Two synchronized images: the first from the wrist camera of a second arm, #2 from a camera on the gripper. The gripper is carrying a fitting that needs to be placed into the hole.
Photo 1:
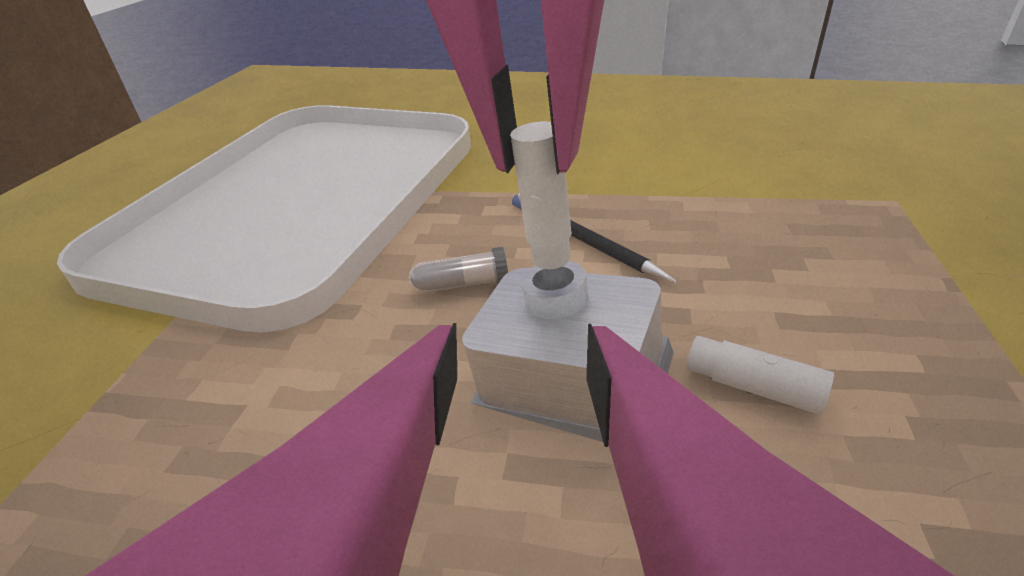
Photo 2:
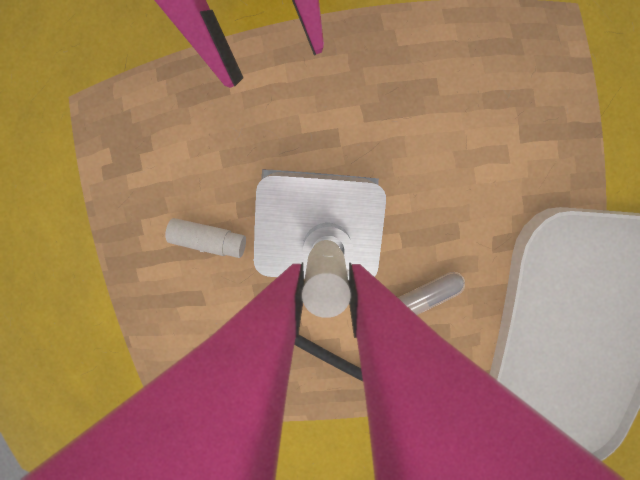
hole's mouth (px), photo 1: (553, 278)
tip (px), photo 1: (551, 258)
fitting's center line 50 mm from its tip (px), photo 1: (536, 139)
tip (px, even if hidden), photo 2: (326, 254)
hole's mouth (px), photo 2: (328, 251)
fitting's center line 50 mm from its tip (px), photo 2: (326, 292)
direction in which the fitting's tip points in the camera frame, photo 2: [0.02, -0.25, 0.97]
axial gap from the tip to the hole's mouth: 11 mm
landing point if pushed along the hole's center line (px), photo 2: (325, 248)
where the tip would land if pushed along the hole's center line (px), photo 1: (555, 280)
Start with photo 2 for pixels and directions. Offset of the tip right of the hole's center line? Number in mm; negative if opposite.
-1
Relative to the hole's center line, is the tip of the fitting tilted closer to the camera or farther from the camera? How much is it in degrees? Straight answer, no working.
0°
